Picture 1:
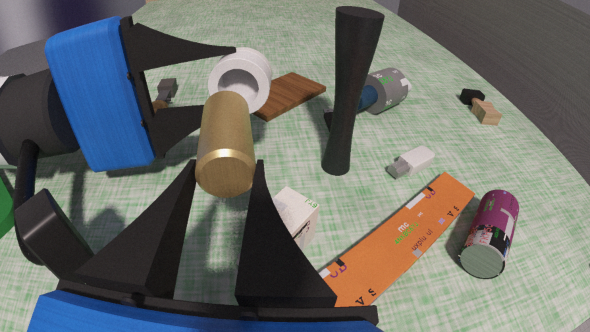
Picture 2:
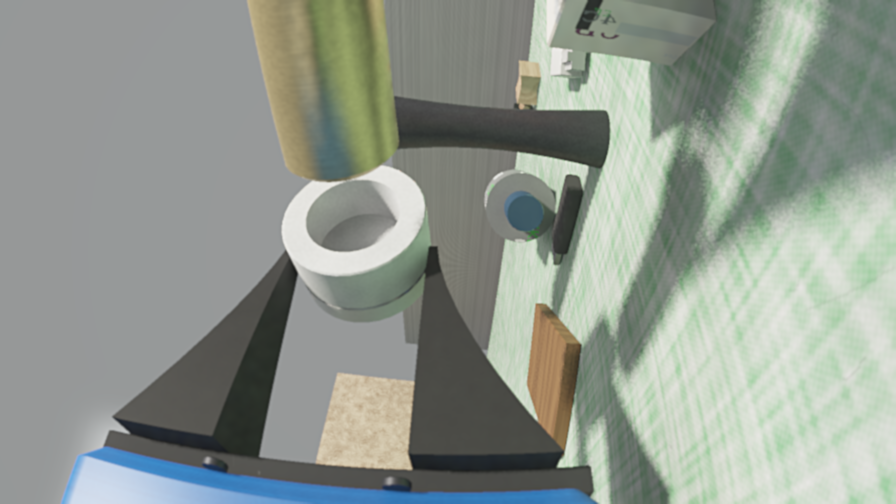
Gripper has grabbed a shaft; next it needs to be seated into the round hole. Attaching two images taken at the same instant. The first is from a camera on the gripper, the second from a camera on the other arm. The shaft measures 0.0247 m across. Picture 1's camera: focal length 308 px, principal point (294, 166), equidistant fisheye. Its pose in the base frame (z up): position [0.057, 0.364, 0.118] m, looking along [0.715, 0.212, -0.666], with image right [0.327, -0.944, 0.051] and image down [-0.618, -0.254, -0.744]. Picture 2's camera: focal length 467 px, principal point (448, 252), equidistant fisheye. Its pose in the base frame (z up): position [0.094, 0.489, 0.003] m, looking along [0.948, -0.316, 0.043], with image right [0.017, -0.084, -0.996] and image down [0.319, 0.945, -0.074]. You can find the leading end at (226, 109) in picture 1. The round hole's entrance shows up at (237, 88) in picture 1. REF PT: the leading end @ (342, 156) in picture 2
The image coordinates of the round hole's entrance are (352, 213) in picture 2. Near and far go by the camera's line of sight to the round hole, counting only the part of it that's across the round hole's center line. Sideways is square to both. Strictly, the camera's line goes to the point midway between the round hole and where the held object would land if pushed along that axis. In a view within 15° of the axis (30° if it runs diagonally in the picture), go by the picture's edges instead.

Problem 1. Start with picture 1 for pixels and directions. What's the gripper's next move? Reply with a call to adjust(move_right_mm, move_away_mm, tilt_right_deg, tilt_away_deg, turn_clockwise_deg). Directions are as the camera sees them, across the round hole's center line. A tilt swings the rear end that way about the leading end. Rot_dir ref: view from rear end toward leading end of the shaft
adjust(1.5, -4.0, -10, 5, 0)
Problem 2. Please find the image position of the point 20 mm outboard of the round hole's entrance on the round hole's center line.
(231, 103)
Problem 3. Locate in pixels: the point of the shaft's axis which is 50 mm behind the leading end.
(225, 166)
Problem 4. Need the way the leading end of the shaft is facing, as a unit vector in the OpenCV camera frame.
[-0.18, -0.61, 0.77]
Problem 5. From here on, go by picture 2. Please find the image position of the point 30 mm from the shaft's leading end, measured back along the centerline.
(319, 20)
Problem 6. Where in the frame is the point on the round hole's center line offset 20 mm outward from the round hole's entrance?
(334, 153)
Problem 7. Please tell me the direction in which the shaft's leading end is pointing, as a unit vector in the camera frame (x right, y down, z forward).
[0.04, 0.75, 0.66]
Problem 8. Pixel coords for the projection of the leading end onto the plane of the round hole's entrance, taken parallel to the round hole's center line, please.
(361, 222)
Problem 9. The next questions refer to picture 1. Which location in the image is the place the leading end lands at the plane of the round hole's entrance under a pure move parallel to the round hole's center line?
(233, 92)
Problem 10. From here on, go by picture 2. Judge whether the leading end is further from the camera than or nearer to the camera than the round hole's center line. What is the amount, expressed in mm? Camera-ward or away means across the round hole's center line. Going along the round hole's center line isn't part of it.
nearer, 4.0 mm
